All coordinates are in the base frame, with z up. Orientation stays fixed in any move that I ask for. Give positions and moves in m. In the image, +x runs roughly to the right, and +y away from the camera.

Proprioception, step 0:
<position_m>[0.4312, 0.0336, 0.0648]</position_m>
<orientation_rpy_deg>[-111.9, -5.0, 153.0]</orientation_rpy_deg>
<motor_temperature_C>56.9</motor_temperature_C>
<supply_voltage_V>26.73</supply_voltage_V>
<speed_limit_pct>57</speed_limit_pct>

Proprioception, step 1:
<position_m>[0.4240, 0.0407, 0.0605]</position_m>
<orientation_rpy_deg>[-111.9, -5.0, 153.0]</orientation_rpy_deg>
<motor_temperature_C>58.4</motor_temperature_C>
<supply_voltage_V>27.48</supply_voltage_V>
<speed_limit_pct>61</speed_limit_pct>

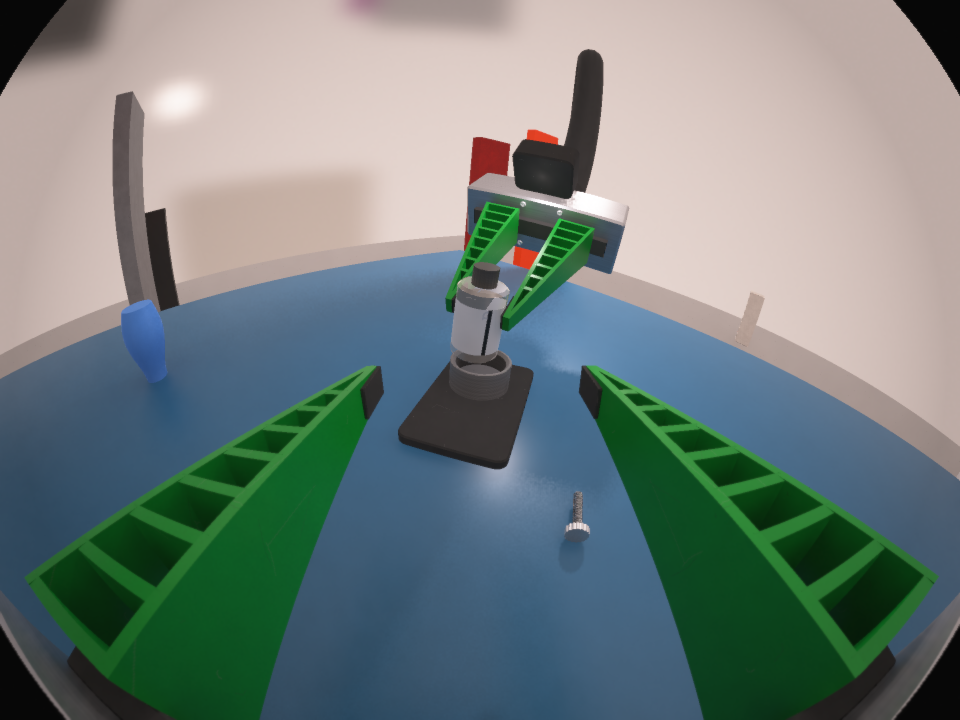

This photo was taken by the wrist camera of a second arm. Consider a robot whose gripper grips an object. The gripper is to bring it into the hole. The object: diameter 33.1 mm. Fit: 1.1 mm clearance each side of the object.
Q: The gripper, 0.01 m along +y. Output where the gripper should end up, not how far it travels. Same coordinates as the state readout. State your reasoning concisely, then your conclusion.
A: Now at [0.4240, 0.0407, 0.0605]
Move by [0.0000, 0.0100, 0.0000]
x: 0.4240 + 0.0000 = 0.4240
y: 0.0407 + 0.0100 = 0.0507
z: 0.0605 + 0.0000 = 0.0605
Final answer: [0.4240, 0.0507, 0.0605]
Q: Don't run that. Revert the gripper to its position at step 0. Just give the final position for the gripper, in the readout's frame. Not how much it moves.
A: [0.4312, 0.0336, 0.0648]
